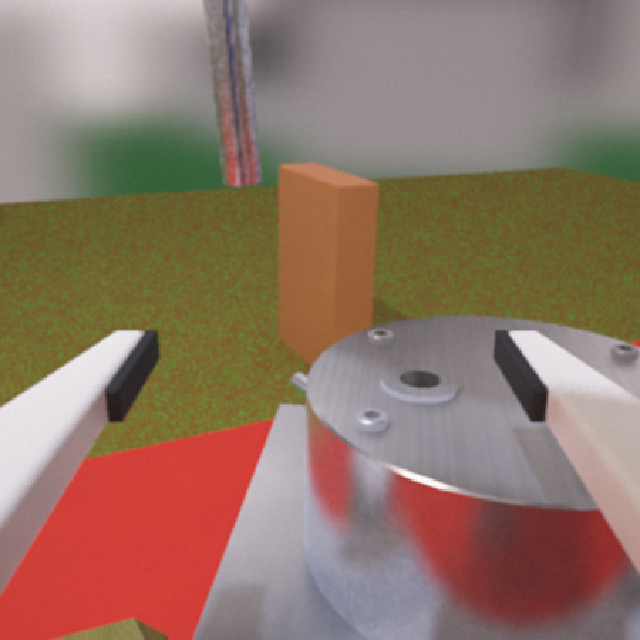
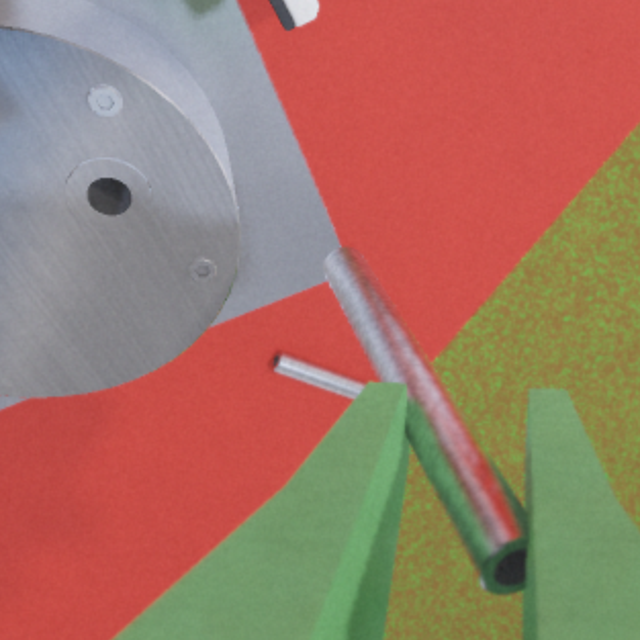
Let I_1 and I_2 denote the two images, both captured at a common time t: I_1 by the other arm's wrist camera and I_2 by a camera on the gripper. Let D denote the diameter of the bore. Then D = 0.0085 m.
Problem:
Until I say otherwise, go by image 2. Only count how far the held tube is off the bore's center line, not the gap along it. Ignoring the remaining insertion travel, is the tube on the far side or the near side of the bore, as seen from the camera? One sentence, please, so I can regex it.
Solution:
It is on the far side.

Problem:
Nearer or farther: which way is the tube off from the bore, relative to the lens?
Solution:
Farther

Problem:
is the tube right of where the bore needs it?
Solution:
yes

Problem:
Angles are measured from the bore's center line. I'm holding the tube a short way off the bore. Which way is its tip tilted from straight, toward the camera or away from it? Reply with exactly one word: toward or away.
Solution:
away

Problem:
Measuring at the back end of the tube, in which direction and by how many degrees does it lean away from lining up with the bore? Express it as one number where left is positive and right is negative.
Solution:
-3°

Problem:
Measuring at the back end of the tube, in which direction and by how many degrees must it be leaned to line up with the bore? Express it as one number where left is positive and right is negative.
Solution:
+3°

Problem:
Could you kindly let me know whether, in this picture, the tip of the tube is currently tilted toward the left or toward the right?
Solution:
The tip is tilted toward the left.
